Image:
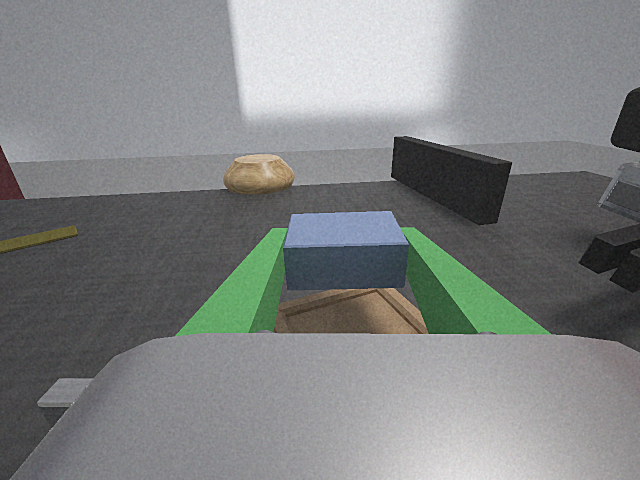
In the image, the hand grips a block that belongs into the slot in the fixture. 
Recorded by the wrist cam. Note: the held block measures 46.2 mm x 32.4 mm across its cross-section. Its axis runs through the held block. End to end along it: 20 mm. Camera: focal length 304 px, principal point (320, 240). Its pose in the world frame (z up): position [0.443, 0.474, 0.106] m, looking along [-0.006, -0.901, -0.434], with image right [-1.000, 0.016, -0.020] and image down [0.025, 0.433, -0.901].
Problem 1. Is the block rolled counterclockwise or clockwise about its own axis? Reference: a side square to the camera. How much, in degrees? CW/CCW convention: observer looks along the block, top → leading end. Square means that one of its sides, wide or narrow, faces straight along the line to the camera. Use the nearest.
Counterclockwise, 3 degrees

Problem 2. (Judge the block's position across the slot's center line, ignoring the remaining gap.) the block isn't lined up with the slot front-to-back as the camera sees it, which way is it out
back, away from the camera

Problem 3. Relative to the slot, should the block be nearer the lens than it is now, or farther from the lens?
Nearer

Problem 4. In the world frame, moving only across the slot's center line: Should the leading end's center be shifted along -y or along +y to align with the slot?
+y

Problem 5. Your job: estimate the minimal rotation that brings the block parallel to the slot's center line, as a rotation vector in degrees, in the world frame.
[1, -1, 0]

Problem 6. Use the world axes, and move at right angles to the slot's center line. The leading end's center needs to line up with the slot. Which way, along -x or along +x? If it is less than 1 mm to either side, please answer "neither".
-x

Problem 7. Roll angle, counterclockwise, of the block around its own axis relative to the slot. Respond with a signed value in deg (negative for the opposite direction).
-24

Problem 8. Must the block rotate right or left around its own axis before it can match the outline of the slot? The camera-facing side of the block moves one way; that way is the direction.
Right

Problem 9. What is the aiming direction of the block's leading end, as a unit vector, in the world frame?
[-0.02, -0.02, -1.00]

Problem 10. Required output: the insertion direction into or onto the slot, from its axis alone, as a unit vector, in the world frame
[0.00, 0.00, -1.00]

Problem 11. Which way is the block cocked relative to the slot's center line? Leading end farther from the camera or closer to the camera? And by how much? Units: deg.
Farther, 1 degree

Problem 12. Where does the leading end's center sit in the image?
(343, 268)

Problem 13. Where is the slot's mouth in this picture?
(350, 320)

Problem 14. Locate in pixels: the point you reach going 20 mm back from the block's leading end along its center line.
(343, 227)

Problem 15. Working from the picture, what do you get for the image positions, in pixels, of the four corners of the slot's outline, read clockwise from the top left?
(284, 311), (376, 285), (424, 330), (313, 370)

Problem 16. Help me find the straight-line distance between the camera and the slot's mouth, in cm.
14.2 cm

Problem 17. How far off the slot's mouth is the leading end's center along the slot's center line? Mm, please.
22.5 mm

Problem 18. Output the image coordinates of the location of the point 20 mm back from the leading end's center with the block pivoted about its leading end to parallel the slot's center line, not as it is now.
(344, 226)

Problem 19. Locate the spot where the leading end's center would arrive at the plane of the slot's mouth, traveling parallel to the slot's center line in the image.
(342, 309)
